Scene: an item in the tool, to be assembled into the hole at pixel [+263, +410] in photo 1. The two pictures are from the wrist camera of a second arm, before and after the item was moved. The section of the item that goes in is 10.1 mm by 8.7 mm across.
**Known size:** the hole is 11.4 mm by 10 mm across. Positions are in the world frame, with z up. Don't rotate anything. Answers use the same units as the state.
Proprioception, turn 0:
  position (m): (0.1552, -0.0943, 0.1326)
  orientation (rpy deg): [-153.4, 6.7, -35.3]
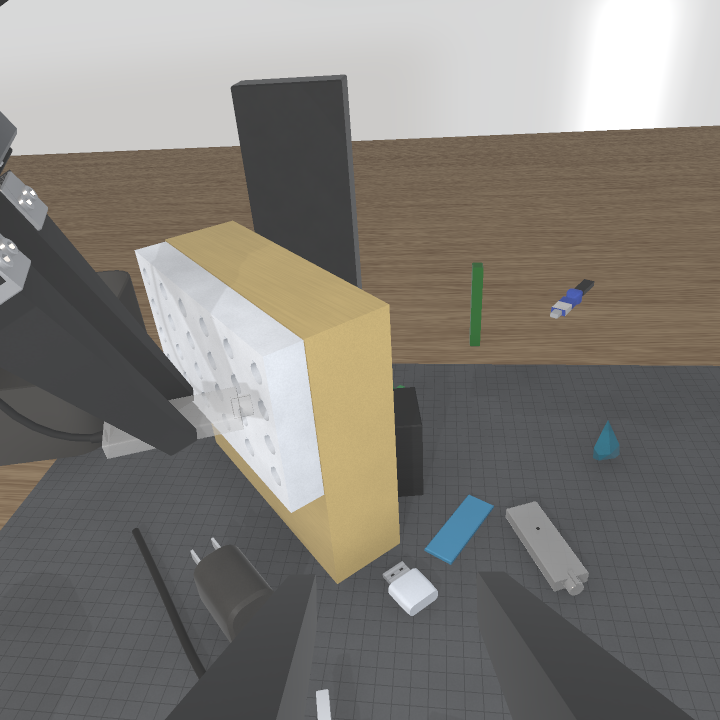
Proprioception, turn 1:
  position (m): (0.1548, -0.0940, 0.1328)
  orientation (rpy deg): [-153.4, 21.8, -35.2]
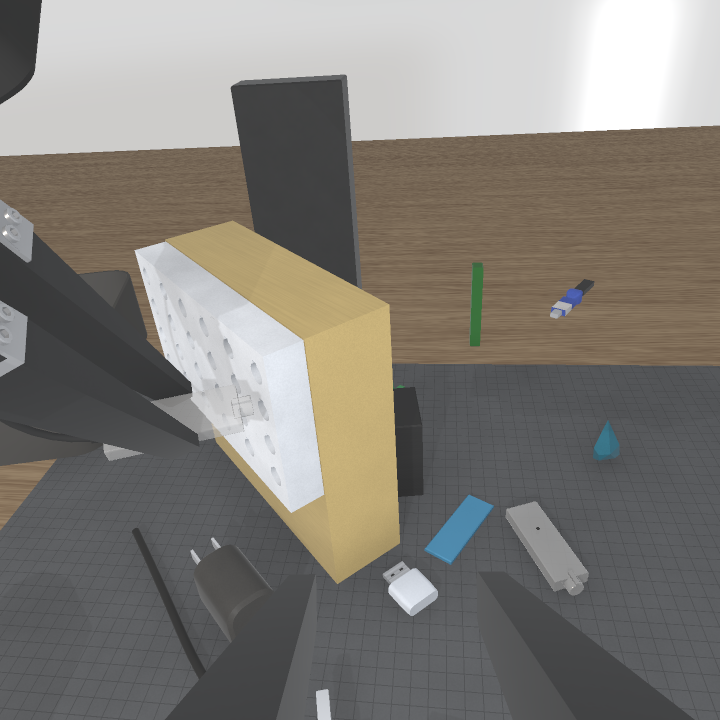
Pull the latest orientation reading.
[-153.4, 21.8, -35.2]
